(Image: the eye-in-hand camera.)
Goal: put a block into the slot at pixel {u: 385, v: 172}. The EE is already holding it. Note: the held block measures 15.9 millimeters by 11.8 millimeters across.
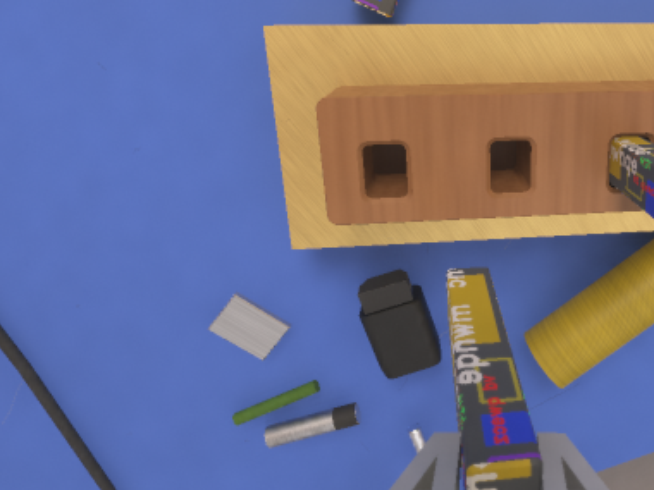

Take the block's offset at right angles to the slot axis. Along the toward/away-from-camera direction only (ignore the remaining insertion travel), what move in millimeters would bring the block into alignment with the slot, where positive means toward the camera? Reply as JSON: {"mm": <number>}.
{"mm": 26}

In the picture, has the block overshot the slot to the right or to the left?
It has overshot to the right.

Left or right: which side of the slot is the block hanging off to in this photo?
right
